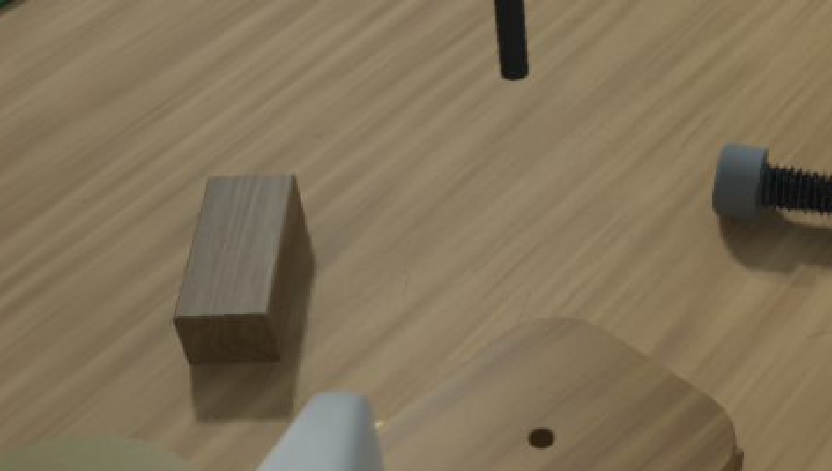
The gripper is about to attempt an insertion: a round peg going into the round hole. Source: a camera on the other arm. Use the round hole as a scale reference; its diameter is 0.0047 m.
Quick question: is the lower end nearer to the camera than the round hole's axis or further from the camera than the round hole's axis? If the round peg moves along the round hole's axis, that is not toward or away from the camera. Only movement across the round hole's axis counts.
Further
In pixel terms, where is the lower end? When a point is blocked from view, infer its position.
(514, 72)
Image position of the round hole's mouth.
(541, 438)
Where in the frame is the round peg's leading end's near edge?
(515, 80)
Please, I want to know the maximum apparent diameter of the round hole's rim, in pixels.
25
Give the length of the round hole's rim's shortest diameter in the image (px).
19
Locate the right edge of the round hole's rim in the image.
(554, 437)
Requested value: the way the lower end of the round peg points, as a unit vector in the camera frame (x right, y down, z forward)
[0.02, 0.64, 0.77]
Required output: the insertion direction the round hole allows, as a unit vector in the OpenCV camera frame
[0.02, 0.66, 0.75]
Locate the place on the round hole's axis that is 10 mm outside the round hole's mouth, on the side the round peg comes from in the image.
(538, 402)
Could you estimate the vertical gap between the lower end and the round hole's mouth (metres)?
0.077
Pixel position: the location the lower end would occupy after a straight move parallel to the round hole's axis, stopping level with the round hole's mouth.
(542, 421)
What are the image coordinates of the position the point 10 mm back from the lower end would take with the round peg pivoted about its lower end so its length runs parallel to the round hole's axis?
(509, 10)
